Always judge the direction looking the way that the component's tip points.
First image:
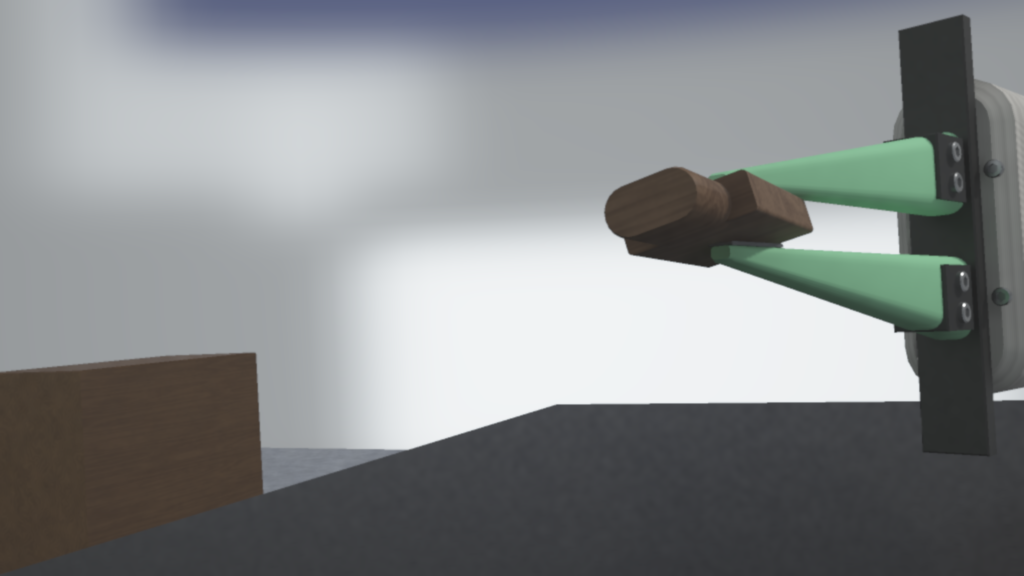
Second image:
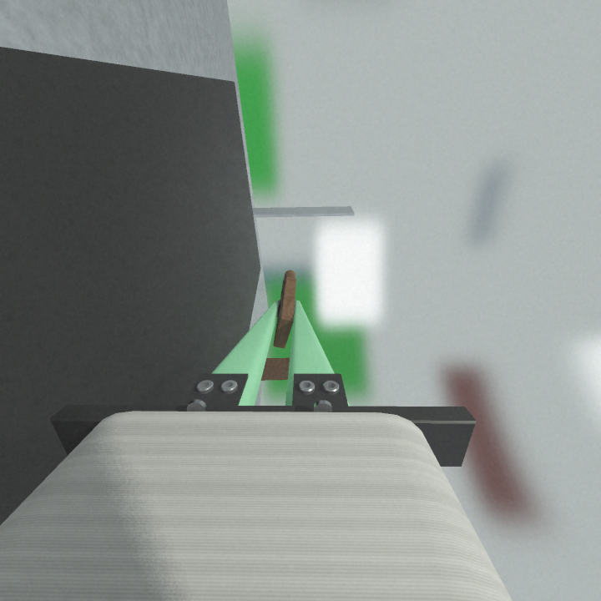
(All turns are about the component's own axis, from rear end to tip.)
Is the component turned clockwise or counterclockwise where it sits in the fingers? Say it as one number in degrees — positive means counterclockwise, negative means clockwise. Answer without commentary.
-15
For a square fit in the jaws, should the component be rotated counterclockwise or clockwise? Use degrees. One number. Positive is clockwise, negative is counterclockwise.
-15
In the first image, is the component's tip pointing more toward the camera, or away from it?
toward
